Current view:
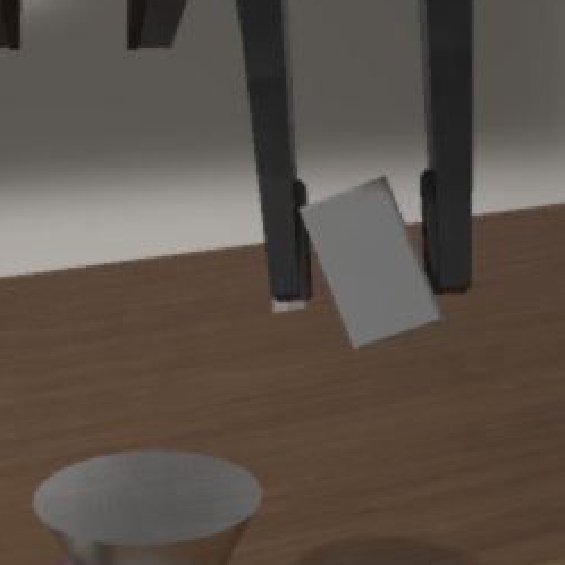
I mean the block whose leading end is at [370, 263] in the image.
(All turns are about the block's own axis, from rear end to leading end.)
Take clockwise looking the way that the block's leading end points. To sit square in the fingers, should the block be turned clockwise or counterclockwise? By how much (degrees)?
Counterclockwise, 18 deg
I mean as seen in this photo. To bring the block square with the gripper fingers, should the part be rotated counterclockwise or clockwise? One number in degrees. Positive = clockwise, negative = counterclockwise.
18
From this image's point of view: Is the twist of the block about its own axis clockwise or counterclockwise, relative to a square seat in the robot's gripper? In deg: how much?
Counterclockwise, 18 deg
